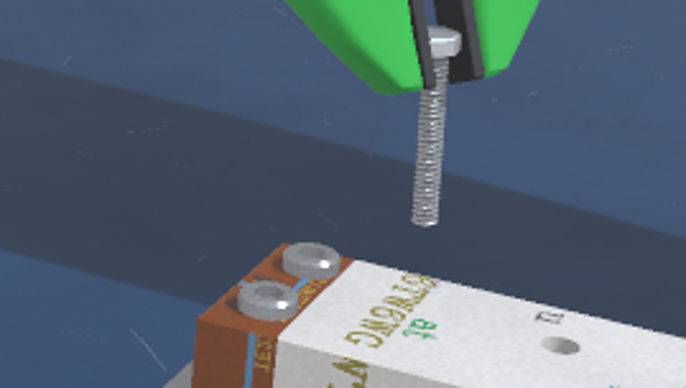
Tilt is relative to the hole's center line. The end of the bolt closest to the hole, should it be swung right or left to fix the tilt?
It should be swung left.
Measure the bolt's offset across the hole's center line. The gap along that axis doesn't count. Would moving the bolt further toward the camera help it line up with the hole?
Yes
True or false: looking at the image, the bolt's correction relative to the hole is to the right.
True
